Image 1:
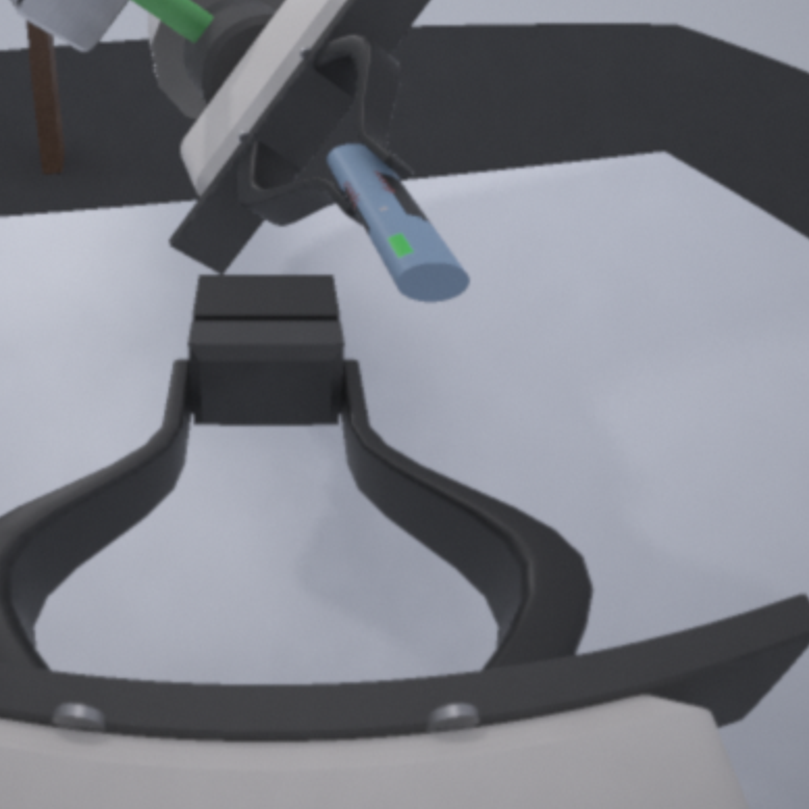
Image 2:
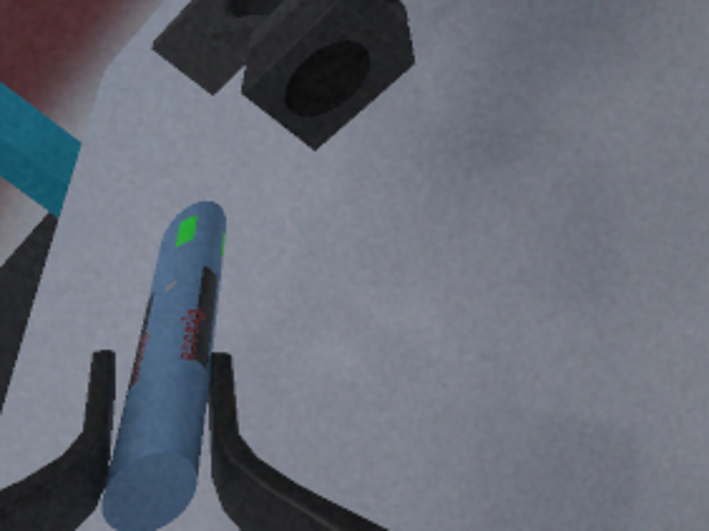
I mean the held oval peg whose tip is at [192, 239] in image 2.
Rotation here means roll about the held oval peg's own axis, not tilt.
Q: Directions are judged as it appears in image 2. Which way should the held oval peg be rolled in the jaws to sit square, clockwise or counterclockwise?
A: Counterclockwise
